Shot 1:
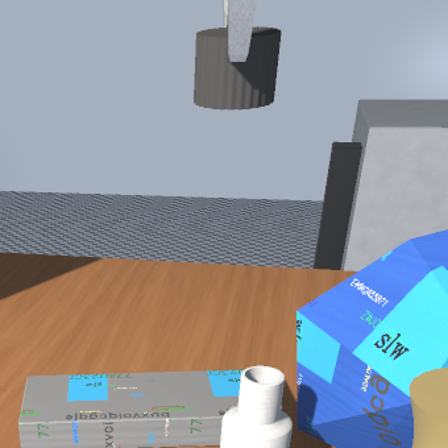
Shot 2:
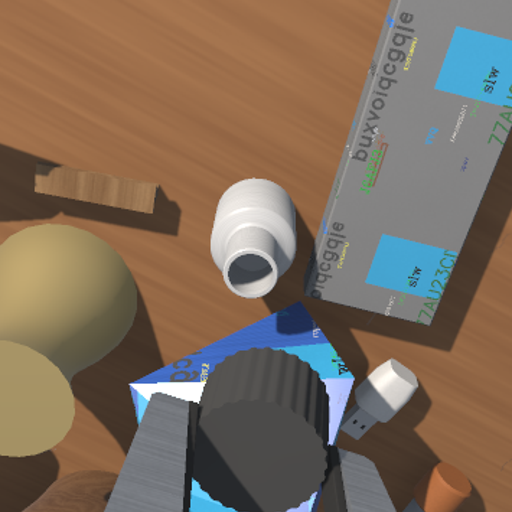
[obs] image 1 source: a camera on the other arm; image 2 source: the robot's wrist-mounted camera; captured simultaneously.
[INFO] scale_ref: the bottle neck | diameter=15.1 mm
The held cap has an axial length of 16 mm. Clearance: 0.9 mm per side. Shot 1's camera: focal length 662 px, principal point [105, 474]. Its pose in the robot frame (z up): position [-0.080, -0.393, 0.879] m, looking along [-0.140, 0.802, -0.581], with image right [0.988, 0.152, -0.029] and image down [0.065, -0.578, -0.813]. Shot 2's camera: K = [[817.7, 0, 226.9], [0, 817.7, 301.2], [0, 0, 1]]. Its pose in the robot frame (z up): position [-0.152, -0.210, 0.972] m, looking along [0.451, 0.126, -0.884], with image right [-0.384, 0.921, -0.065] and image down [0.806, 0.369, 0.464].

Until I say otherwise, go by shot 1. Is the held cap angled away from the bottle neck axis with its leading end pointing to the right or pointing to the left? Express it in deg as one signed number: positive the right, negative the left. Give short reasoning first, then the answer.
Leading end at [233, 101]
10 mm back along its center line: [236, 59]
If it were straight, that would be at [236, 58]
The difference has a component of 0.1 px to the right
At about 3.77 px/mm, that's 0.1 / 3.77 = 0.0 mm
Its tail end leans asin(0.0 / 10) = 0° that way
=> 0

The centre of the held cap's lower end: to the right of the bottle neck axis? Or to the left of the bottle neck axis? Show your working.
Leading end at [233, 101], bottle neck at [262, 375]
Gap along the axis ≈ 84.3 mm
Pushed straight on, it lands at [213, 374]
Its miss has a component of 49.6 px to the left
Scale that way ≈ 2.9 px/mm
Offset = 49.6 / 2.9 = 17.1 mm
=> left

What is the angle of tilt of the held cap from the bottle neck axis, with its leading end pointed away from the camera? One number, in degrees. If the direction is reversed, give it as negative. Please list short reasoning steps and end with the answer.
If it were straight, the held cap would be seen about 84° from end-on
It's seen about 79° from end-on
Its tail end leans 84 - 79 = 5° nearer to the camera, so its leading end points further from the camera
=> 5
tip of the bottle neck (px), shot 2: [250, 274]
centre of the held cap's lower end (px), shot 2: [265, 402]
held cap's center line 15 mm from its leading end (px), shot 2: [256, 455]
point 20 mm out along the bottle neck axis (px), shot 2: [247, 308]
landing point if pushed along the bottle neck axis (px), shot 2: [273, 219]
